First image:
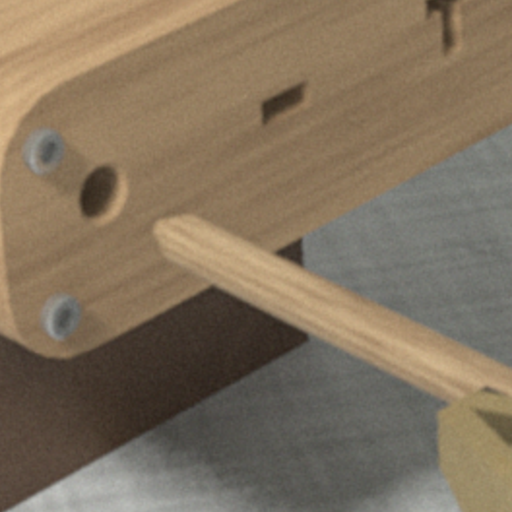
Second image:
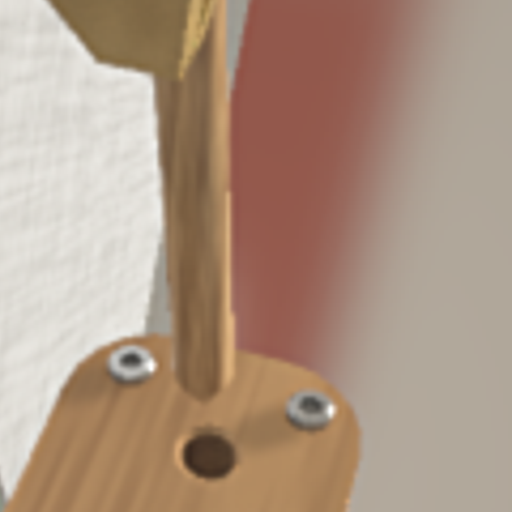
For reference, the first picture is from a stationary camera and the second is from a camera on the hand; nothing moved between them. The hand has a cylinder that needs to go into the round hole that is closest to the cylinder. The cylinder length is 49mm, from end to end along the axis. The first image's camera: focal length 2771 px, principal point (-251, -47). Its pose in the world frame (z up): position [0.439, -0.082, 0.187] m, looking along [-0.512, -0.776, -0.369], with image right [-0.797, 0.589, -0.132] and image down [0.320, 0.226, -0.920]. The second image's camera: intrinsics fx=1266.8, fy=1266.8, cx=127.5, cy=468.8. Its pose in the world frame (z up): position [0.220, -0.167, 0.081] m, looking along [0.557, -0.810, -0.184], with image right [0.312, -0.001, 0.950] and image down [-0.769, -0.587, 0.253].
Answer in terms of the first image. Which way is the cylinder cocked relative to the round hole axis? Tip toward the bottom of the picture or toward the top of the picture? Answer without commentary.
Up
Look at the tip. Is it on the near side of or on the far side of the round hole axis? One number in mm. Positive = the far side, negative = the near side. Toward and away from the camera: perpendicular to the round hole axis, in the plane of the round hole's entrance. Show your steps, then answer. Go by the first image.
The first image: tip at (160, 228), round hole at (103, 194)
The second image: tip at (204, 394), round hole at (209, 452)
Let g be the gap along the axis, d the offset away from the first image's camera, and s the offset downward in the first image
s ≈ 0.9 mm
In the first image it looks 5.9 mm out along the axis: 0.74 g + 0.67 d = 5.9
In the second image it looks 4.9 mm out along the axis: 0.6 g - 0.51 d + 0.62 s = 4.9
Solving: g = 7.6 mm, d = 0.4 mm
So: 0.4
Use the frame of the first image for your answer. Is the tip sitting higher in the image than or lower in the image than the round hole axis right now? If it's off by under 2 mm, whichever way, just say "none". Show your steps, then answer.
Tip at (160, 228), round hole at (103, 194)
Gap along the axis ≈ 7.6 mm
Pushed straight in, it lands at (102, 203)
Its miss has a component of 9.1 px toward the bottom of the picture
Scale that way ≈ 10.69 px/mm
Offset = 9.1 / 10.69 = 0.9 mm
So: none
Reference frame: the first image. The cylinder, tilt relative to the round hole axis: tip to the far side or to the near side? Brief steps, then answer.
Tip at (160, 228)
30 mm back along its center line: (420, 356)
If it were straight, that would be at (414, 337)
The difference has a component of 14.0 px to the far side
At about 7.21 px/mm, that's 14.0 / 7.21 = 1.9 mm
Its tail end leans asin(1.9 / 30) = 4° that way, so its tip points to the near side
So: Near side
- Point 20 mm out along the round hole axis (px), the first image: (260, 260)
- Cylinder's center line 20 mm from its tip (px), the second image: (196, 220)
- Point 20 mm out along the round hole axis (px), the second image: (222, 297)
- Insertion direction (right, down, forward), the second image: [0.00, 0.59, 0.81]
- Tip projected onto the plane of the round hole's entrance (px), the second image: (200, 448)
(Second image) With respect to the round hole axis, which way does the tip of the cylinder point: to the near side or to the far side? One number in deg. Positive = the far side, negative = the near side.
0
